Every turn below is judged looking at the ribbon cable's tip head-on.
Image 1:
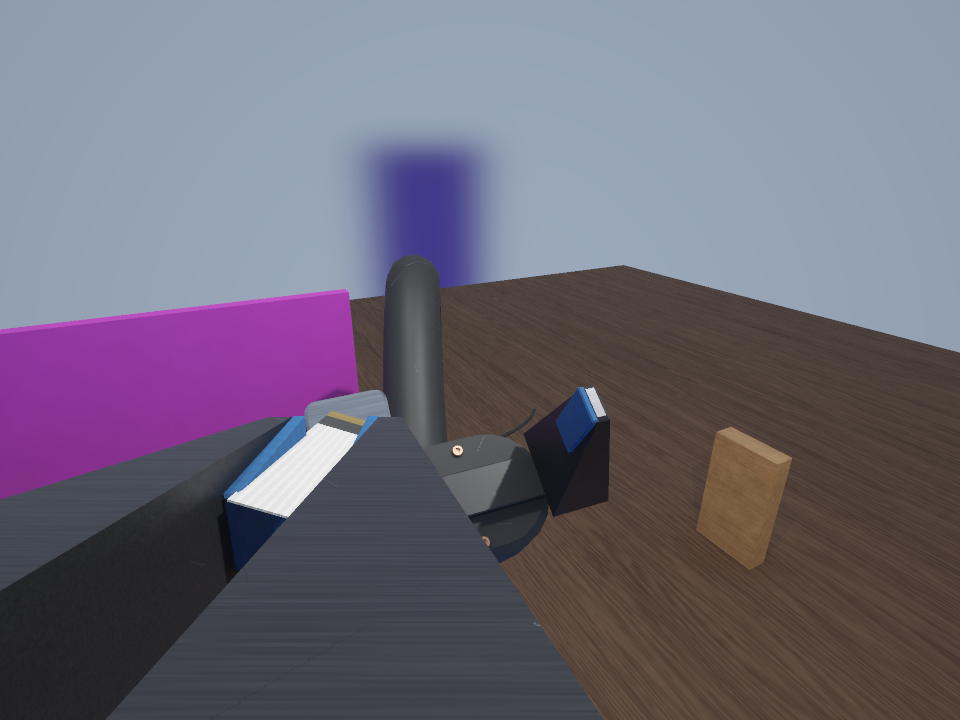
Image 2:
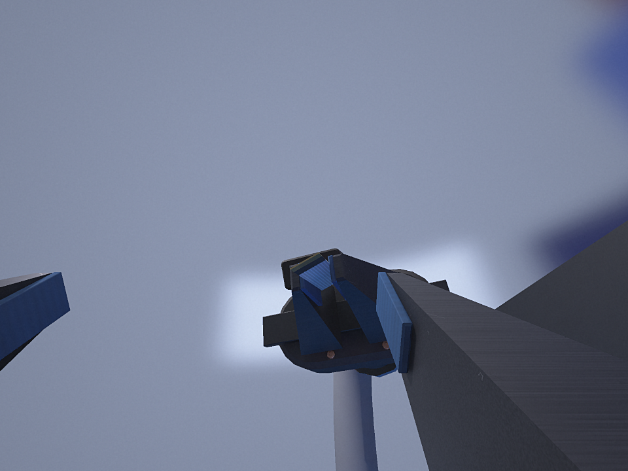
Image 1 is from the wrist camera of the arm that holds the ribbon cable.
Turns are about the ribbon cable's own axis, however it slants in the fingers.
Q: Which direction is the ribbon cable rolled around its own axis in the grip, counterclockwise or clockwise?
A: Counterclockwise

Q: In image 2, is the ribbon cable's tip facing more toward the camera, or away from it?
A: Toward

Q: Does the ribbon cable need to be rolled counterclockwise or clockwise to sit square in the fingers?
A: Clockwise
